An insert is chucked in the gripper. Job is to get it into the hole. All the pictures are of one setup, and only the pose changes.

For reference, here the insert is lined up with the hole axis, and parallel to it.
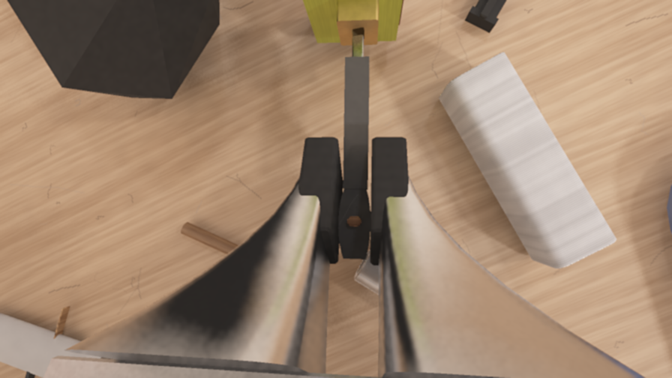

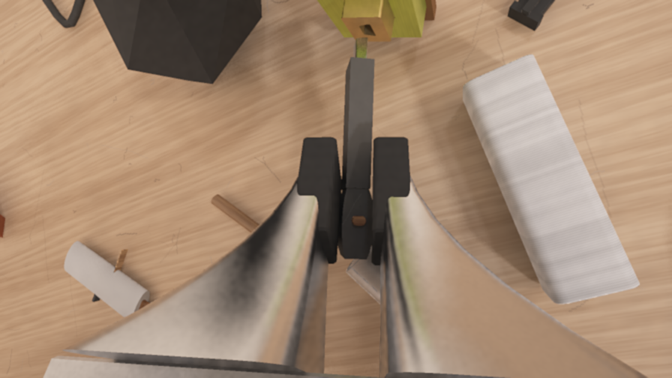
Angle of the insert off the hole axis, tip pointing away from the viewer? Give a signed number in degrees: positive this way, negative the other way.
5

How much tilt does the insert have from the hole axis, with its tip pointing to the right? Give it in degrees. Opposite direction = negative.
-7
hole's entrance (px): (367, 30)

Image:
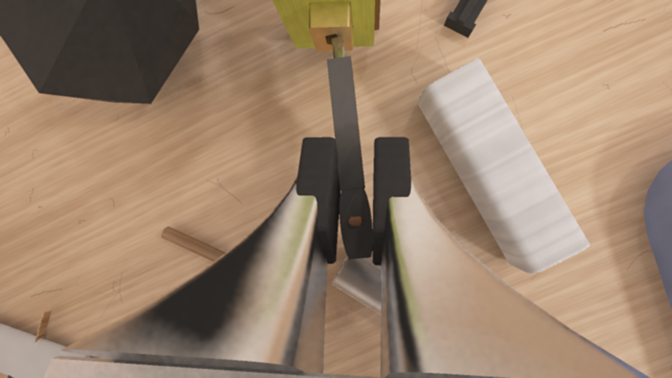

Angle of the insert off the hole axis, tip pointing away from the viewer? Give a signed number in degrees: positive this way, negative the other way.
0

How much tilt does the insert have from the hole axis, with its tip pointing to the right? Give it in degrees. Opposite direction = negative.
-7
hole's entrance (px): (332, 40)

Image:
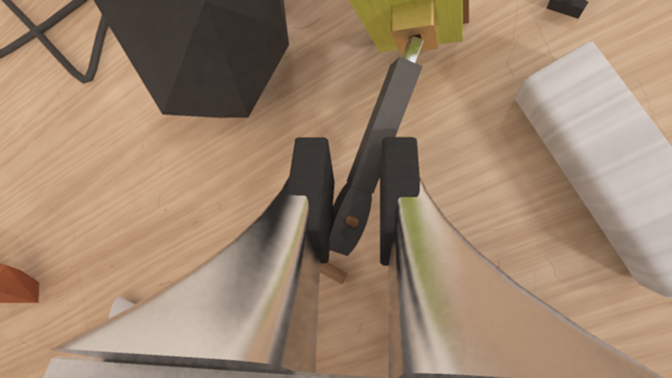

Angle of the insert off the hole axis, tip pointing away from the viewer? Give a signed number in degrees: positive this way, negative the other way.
-3

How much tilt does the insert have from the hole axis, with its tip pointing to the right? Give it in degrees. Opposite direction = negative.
21
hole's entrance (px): (415, 40)

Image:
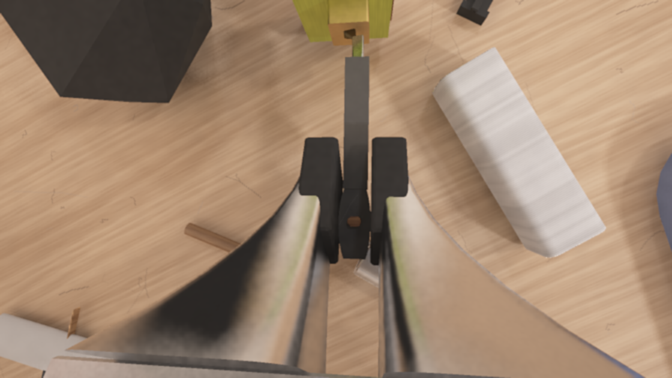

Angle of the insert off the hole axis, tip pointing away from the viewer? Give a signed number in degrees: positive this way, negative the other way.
2

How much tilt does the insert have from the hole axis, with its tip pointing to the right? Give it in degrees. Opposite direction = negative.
2
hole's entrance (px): (349, 34)
